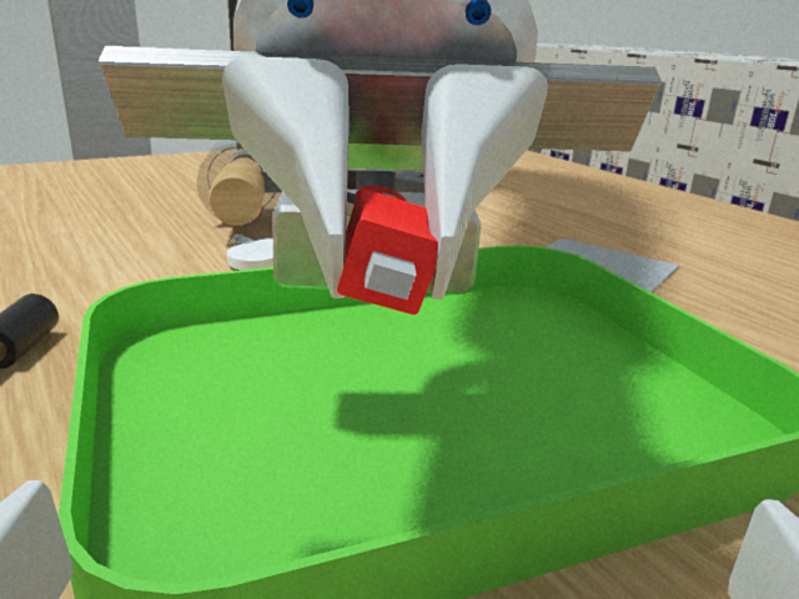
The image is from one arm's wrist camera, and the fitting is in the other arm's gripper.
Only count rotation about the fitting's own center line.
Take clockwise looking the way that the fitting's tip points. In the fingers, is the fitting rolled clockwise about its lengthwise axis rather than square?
No
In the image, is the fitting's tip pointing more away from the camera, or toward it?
Toward
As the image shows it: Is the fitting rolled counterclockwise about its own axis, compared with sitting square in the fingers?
No
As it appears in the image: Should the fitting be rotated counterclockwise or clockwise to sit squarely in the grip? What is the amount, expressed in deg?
Counterclockwise, 16°
